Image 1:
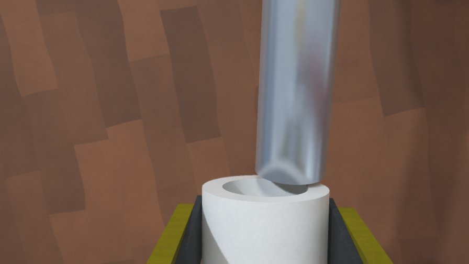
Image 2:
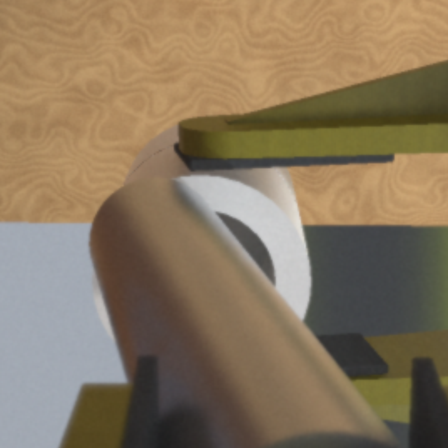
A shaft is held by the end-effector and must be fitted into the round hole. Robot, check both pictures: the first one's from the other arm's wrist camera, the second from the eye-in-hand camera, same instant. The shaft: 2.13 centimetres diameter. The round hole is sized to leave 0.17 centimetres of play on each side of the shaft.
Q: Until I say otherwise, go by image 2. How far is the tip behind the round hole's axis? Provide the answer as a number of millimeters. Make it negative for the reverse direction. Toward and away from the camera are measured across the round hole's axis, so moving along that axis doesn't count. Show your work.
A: Image 2: tip at (154,241), round hole at (200,281)
Image 1: tip at (289,171), round hole at (264,186)
Let g be the gap along the axis, d the offset away from image 2's camera, and s the offset to the right in image 2
s ≈ -8.6 mm
In image 2 it looks -5.8 mm out along the axis: 0.3 g + 0.95 d + 0.07 s = -5.8
In image 1 it looks 4.9 mm out along the axis: 0.98 g + 0.03 d - 0.21 s = 4.9
Solving: g = 3.4 mm, d = -6.5 mm
So: -6.5
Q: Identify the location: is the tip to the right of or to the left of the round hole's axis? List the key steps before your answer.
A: Tip at (154,241), round hole at (200,281)
Gap along the axis ≈ 3.4 mm
Pushed straight in, it lands at (155,236)
Its miss has a component of 52.0 px to the left
Scale that way ≈ 6.06 px/mm
Offset = 52.0 / 6.06 = 8.6 mm
So: left
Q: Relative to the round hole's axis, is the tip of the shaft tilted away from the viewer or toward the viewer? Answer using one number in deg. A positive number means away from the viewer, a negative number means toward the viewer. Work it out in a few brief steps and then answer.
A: Tip at (154,241)
50 mm back along its center line: (204,337)
If it were straight, that would be at (127,348)
The difference has a component of 20.9 px toward the viewer
At about 7.7 px/mm, that's 20.9 / 7.7 = 2.7 mm
Its rear end leans asin(2.7 / 50) = 3° that way, so its tip points away from the viewer
So: +3
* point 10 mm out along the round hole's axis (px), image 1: (265,152)
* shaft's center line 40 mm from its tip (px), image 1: (299,37)
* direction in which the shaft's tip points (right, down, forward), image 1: [-0.03, 0.97, 0.26]
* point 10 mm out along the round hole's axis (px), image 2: (199,300)
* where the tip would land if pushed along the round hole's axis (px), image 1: (289,182)
